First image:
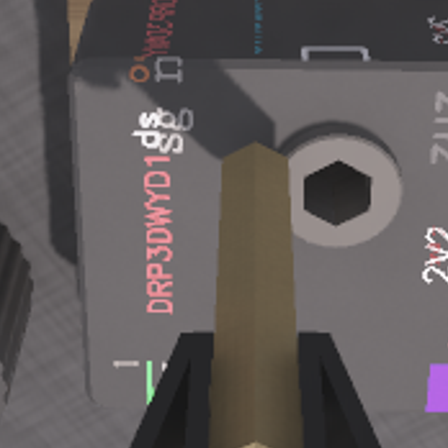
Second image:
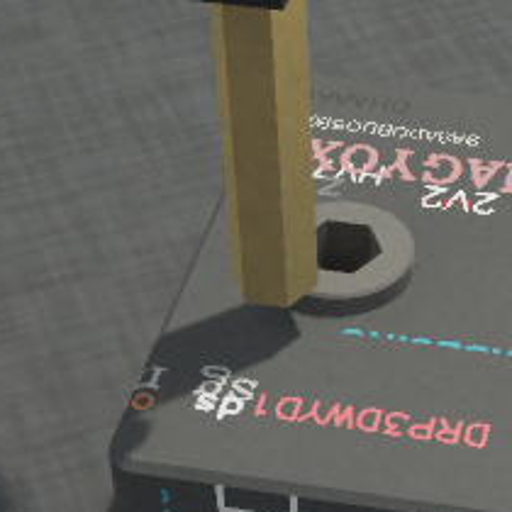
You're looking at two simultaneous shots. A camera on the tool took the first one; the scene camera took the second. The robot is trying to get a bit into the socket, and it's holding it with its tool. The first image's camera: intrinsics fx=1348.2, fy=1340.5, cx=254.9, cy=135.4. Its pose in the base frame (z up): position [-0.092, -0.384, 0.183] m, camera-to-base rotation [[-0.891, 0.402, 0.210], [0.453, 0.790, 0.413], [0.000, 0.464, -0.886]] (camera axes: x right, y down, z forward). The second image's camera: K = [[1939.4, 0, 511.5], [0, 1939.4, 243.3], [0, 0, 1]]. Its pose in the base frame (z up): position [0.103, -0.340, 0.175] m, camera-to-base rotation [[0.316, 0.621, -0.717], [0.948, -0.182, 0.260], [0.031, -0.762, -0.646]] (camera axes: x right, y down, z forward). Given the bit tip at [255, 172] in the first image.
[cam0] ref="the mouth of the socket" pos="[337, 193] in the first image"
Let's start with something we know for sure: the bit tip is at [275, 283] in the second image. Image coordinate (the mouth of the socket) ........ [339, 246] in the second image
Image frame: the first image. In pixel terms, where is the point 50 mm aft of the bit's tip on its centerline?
[255, 431]
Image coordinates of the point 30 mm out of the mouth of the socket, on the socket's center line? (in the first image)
[352, 329]
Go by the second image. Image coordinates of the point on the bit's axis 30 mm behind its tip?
[261, 57]
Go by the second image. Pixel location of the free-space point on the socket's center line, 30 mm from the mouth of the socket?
[332, 27]
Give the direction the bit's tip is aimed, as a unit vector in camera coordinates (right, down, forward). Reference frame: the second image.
[-0.03, 0.76, 0.65]
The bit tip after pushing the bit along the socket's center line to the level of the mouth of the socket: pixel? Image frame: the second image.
[277, 302]
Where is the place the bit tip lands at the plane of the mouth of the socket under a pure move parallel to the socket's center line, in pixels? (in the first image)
[255, 161]
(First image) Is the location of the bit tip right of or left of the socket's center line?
left
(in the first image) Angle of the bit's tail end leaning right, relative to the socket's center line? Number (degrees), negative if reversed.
0
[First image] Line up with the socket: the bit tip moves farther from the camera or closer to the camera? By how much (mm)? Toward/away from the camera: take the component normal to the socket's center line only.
farther, 5.4 mm
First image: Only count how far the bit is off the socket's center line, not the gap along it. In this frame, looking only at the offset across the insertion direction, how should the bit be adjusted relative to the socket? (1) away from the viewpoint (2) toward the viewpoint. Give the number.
1
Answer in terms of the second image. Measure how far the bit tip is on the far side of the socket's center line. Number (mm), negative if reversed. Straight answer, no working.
-9.1
